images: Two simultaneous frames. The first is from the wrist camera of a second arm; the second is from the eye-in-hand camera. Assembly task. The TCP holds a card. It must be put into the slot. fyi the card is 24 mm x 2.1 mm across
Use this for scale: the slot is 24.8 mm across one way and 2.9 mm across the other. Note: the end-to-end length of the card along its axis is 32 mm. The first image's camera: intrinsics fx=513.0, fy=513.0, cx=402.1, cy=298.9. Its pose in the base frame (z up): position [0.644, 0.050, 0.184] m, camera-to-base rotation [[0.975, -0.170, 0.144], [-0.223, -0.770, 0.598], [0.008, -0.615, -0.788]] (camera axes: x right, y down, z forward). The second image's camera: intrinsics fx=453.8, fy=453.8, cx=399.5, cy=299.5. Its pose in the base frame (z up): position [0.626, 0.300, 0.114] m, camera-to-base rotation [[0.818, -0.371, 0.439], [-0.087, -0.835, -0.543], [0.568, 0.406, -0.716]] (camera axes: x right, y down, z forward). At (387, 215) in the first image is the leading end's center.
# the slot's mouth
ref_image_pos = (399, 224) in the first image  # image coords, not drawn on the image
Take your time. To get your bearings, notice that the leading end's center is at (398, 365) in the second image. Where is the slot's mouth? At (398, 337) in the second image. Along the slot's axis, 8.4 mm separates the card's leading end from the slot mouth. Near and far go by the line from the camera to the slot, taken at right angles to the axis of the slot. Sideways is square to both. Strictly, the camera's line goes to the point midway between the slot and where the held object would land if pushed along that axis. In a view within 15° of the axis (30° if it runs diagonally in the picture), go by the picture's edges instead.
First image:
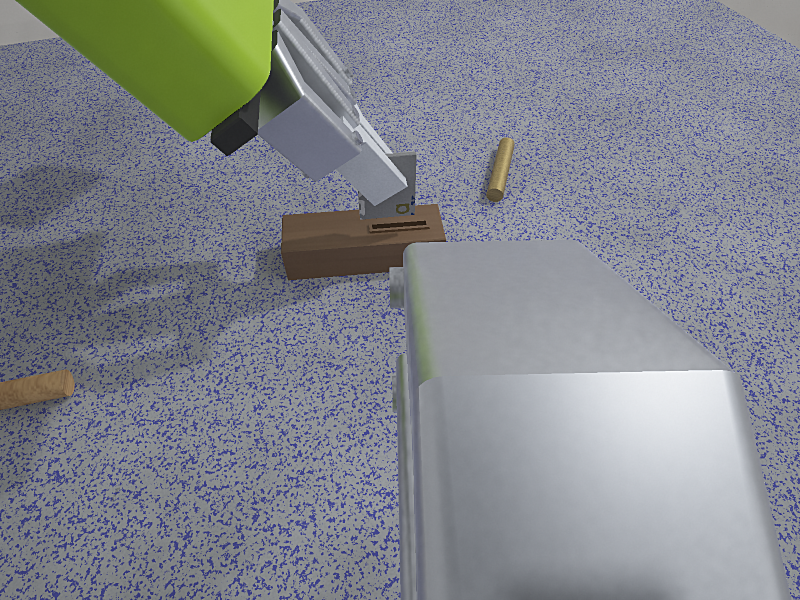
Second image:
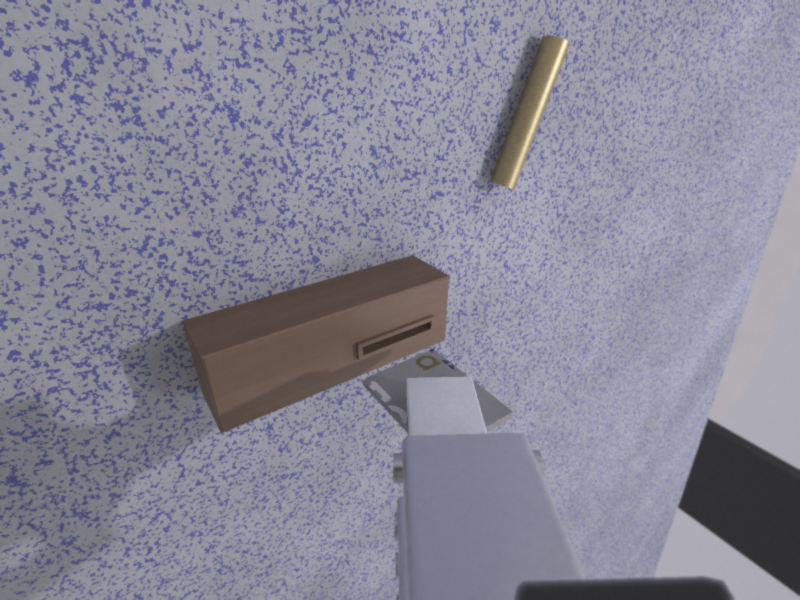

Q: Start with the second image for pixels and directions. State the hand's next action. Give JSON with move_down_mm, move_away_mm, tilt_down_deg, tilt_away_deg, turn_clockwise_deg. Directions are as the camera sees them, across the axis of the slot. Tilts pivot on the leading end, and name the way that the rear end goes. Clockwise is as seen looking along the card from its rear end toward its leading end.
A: {"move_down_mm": -6.1, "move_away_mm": 1.4, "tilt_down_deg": 0, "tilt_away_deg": 0, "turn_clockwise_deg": 1}
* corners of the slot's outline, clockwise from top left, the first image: (371, 224), (425, 220), (426, 224), (372, 229)
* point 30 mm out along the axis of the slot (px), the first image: (399, 171)
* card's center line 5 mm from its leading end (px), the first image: (387, 207)
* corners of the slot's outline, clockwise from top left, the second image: (362, 347), (431, 321), (431, 328), (362, 355)
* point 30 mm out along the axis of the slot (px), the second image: (466, 393)
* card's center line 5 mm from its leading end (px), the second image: (409, 375)
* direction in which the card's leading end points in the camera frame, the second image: [-0.57, -0.41, 0.72]
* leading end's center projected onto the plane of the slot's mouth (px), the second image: (382, 351)
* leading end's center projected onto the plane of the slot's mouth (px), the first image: (387, 229)
